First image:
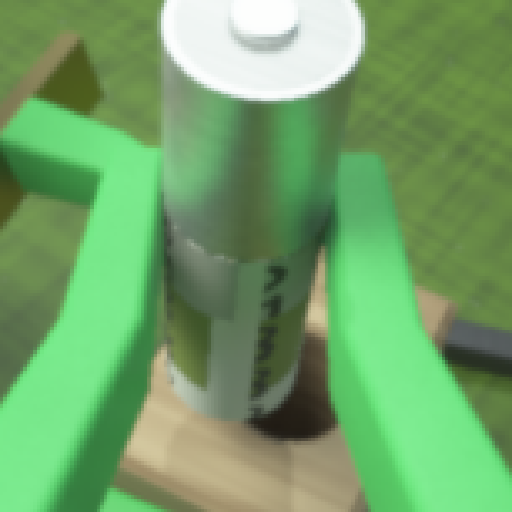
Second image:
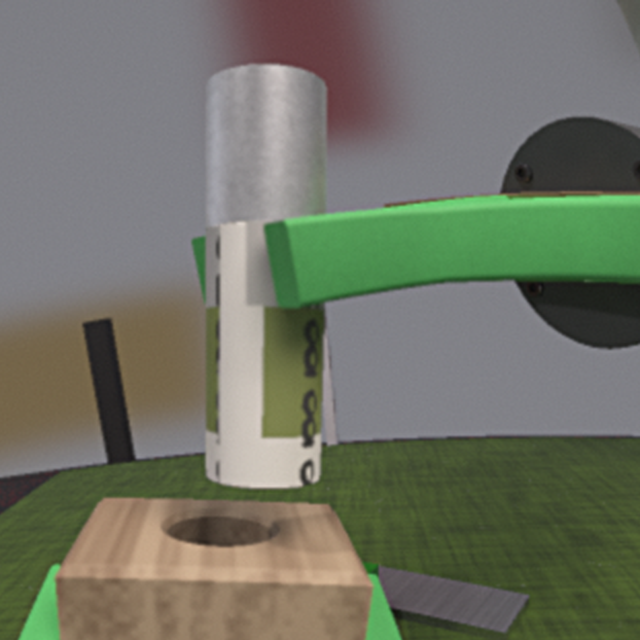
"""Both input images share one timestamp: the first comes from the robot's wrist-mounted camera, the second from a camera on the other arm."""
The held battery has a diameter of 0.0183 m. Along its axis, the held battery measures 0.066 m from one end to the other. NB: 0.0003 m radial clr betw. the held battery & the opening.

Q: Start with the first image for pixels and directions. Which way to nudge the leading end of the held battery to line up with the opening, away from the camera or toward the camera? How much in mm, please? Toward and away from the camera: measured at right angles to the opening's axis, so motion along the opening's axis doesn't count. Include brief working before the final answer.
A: The first image: leading end at (231,362), opening at (293,381)
The second image: leading end at (262,477), opening at (219,526)
Let g be the gap along the axis, d the offset away from the first image's camera, and s the offset to the right in the first image
s ≈ -9.3 mm
In the first image it looks 1.5 mm out along the axis: 0.44 g + 0.9 d + 0.06 s = 1.5
In the second image it looks 8.2 mm out along the axis: 0.95 g - 0.13 d + 0.3 s = 8.2
Solving: g = 11.1 mm, d = -3.2 mm
Final answer: Away, 3.2 mm
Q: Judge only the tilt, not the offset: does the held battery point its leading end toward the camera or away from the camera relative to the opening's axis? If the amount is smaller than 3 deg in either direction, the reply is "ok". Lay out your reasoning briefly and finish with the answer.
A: Leading end at (231,362)
50 mm back along its center line: (253,129)
If it were straight, that would be at (233,133)
The difference has a component of 5.3 px away from the camera
At about 7.73 px/mm, that's 5.3 / 7.73 = 0.7 mm
Its rear end leans asin(0.7 / 50) = 1° that way, so its leading end points toward the camera
Final answer: ok
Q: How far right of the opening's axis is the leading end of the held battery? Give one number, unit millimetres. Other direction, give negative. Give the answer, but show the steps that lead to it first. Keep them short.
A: Leading end at (231,362), opening at (293,381)
Gap along the axis ≈ 11.1 mm
Pushed straight in, it lands at (230,396)
Its miss has a component of 61.7 px left
Scale that way ≈ 6.67 px/mm
Offset = 61.7 / 6.67 = 9.3 mm
Final answer: -9.3
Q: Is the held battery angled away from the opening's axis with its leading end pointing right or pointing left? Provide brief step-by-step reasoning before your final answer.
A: Leading end at (231,362)
50 mm back along its center line: (253,129)
If it were straight, that would be at (233,133)
The difference has a component of 19.7 px right
At about 9.95 px/mm, that's 19.7 / 9.95 = 2.0 mm
Its rear end leans asin(2.0 / 50) = 2° that way, so its leading end points left
Final answer: Left
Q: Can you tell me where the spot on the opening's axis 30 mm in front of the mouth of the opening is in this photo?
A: (306,276)
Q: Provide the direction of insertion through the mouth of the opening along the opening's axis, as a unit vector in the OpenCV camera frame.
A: [-0.01, 0.55, 0.83]
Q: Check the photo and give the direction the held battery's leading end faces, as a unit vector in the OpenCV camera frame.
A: [-0.05, 0.56, 0.83]
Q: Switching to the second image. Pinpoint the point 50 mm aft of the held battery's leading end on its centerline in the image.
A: (266,169)
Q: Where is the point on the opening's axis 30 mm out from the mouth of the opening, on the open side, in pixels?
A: (225,356)
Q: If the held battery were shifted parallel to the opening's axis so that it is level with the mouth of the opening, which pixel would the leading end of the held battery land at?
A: (259,541)
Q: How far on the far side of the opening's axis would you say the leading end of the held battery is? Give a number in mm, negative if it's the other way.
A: -7.0
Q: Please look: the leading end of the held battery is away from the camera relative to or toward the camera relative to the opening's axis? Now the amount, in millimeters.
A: Toward, 7.0 mm
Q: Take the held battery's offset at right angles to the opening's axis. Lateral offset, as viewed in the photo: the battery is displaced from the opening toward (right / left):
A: Right
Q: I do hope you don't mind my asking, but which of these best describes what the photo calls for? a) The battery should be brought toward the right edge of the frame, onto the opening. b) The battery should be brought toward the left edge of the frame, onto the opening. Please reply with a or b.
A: b
